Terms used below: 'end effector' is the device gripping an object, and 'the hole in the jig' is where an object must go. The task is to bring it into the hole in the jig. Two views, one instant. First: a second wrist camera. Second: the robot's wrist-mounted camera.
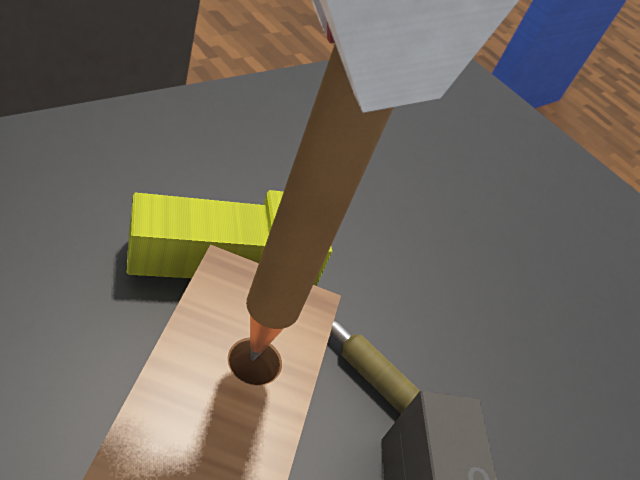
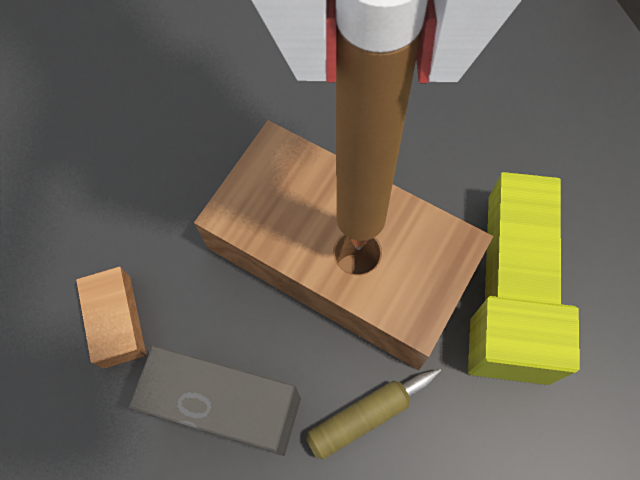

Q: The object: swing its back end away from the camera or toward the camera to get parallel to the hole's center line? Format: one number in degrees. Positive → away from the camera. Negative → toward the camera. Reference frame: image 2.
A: 0
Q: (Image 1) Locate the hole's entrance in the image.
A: [255, 360]
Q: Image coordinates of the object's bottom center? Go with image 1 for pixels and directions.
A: [252, 358]
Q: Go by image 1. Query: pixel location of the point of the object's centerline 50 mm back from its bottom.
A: [291, 259]
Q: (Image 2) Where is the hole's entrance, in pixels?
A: [357, 252]
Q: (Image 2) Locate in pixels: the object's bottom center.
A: [358, 247]
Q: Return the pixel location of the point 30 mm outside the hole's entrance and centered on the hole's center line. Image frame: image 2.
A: [360, 221]
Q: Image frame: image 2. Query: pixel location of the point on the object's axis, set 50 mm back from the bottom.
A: [363, 189]
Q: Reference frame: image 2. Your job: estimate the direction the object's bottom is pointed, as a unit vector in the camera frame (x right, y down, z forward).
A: [0.02, 0.37, 0.93]
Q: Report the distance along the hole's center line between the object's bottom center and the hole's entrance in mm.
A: 1 mm
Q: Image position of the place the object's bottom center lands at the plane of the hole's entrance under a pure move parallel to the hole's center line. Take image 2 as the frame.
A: [358, 249]
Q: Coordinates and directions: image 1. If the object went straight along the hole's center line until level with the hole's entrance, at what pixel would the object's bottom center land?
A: [251, 360]
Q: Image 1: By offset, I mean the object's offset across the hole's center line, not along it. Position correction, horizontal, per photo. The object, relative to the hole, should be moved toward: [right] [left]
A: Right
